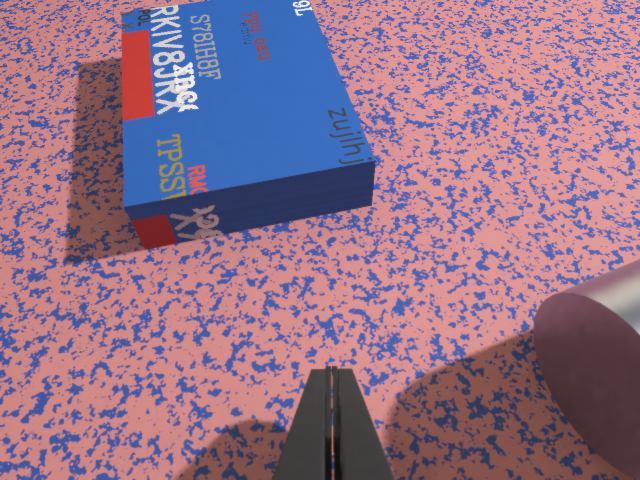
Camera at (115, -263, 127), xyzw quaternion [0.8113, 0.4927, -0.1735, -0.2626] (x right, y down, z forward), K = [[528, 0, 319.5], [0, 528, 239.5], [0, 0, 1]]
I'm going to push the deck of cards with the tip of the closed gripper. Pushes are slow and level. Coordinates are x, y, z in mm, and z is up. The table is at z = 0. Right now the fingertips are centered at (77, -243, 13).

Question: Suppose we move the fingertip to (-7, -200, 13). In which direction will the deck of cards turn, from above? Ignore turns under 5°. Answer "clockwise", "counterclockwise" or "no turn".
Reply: counterclockwise

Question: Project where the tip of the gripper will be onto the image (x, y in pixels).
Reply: (328, 108)
